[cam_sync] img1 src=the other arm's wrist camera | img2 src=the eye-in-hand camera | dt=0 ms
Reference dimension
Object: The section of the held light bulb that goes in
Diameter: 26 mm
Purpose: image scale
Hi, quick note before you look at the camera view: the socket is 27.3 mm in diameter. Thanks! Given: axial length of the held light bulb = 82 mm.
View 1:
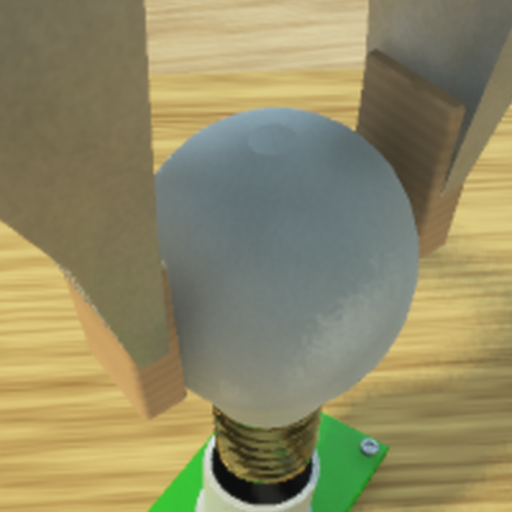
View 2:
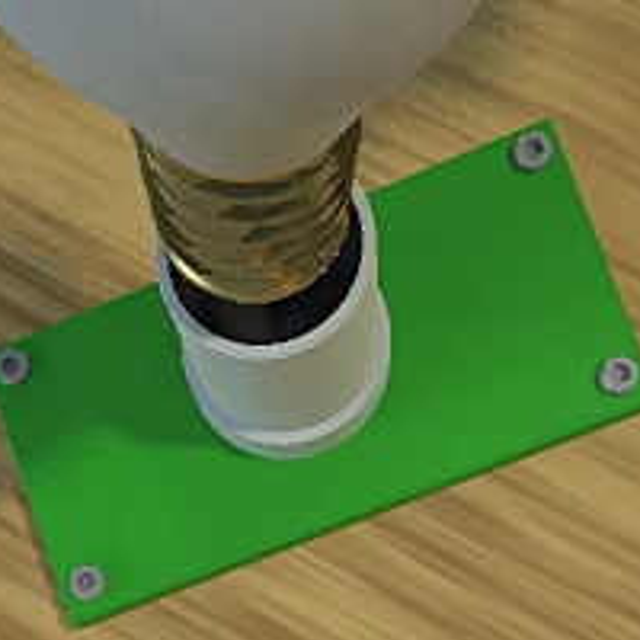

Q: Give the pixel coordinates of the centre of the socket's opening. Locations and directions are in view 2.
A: (264, 247)
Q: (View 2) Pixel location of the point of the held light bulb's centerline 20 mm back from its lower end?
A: (245, 96)
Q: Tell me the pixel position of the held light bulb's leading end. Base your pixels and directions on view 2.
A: (251, 209)
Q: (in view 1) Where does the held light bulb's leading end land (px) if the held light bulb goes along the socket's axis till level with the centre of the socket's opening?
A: (262, 460)
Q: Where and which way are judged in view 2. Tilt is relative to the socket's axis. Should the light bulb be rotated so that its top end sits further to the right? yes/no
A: no
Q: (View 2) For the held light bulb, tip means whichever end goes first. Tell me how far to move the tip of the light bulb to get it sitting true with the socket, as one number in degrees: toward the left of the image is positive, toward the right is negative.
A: -6°
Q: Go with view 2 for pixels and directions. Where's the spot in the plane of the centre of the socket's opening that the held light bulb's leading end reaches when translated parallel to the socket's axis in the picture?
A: (260, 248)
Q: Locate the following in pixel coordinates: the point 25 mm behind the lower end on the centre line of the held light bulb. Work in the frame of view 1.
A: (267, 381)
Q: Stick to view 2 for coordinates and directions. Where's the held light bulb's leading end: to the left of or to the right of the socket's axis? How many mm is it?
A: 0.5 mm left
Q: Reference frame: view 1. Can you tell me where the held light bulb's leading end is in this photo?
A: (265, 441)
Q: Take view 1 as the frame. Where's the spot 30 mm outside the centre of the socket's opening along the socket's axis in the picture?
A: (273, 387)
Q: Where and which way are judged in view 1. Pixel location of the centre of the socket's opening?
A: (261, 461)
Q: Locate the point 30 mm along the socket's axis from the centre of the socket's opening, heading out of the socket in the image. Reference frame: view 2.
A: (227, 88)
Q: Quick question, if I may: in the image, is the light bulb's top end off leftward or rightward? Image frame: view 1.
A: It is off 4° leftward.
